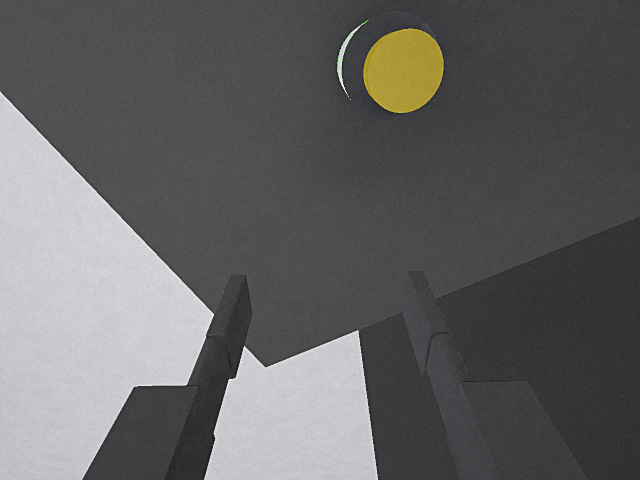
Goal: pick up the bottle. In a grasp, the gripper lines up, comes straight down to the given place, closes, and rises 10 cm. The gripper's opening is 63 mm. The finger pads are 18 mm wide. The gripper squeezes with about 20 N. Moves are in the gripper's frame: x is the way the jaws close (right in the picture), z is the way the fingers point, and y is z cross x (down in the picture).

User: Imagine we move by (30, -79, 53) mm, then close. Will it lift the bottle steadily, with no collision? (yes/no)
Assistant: yes
